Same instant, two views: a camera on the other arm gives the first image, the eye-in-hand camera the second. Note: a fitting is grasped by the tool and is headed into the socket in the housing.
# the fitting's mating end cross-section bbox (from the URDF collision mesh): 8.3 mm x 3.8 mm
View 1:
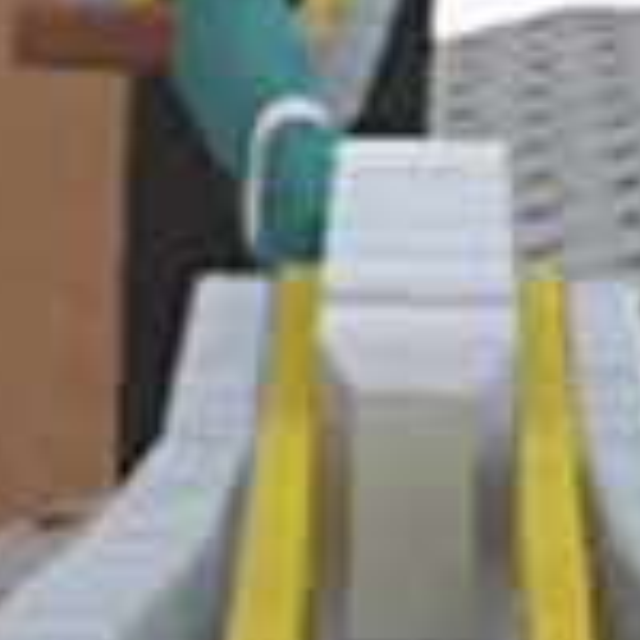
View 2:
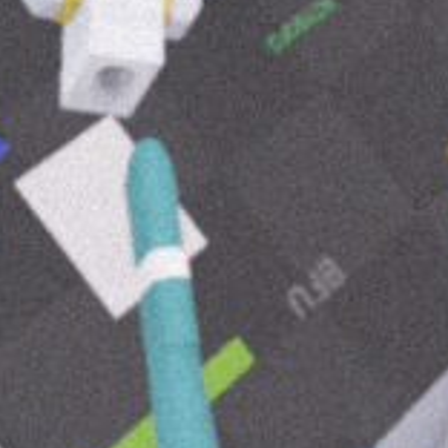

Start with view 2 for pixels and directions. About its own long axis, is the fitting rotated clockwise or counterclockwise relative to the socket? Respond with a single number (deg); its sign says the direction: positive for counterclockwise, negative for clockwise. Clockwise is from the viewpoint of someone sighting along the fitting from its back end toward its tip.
3
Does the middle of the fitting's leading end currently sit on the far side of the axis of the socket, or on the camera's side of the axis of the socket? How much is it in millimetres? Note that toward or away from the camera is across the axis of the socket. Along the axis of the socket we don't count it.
3 mm to the far side
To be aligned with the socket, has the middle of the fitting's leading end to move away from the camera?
no
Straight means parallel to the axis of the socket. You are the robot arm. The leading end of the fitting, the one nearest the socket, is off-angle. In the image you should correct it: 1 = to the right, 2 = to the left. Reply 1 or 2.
1
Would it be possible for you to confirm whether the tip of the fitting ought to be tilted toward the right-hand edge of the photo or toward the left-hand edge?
It ought to be tilted toward the right-hand edge.
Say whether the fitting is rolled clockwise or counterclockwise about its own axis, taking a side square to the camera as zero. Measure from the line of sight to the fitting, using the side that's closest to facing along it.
clockwise
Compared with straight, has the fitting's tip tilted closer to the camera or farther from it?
Closer to the camera.
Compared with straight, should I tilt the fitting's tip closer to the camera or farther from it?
Farther from the camera.
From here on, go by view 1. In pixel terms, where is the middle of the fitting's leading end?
(325, 273)
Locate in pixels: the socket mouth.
(418, 276)
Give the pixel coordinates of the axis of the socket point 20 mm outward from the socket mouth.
(421, 141)
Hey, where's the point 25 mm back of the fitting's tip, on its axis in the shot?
(267, 132)
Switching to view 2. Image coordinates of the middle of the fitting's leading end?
(143, 150)
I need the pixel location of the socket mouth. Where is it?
(110, 86)
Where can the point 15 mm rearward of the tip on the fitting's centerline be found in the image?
(163, 292)
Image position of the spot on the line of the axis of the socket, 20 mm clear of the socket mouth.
(105, 270)
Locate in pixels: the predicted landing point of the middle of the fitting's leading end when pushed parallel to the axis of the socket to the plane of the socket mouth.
(144, 100)
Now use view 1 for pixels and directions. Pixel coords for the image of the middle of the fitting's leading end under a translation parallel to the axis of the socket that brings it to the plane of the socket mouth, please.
(321, 318)
